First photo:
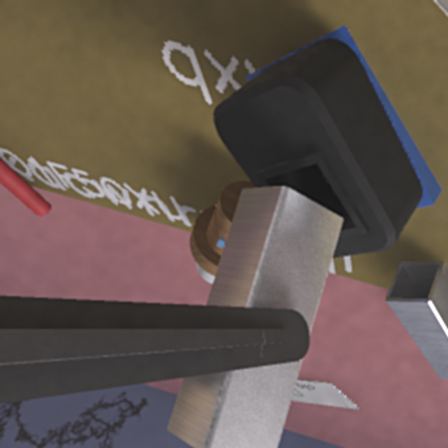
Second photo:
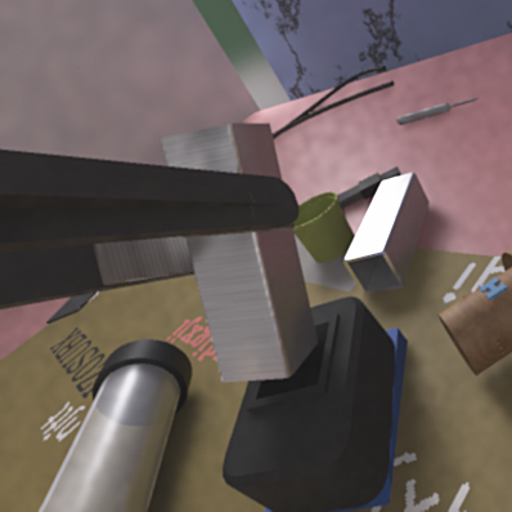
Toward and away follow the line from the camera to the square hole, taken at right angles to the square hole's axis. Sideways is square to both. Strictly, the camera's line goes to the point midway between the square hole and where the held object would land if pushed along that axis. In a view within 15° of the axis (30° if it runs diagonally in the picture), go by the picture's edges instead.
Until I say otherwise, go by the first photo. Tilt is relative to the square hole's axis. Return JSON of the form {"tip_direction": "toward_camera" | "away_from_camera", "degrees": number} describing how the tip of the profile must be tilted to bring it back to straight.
{"tip_direction": "away_from_camera", "degrees": 23.3}
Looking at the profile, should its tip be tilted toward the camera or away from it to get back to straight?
away
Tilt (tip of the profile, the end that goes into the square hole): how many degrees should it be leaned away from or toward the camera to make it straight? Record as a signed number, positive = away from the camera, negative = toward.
23.3°
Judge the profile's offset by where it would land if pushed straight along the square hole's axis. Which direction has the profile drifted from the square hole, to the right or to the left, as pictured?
It has drifted to the left.
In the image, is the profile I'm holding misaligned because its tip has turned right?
No
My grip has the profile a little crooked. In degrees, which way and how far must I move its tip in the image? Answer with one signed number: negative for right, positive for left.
-22.2°
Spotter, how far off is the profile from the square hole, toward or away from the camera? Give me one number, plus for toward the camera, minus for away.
+2.9 mm
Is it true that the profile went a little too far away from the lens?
No
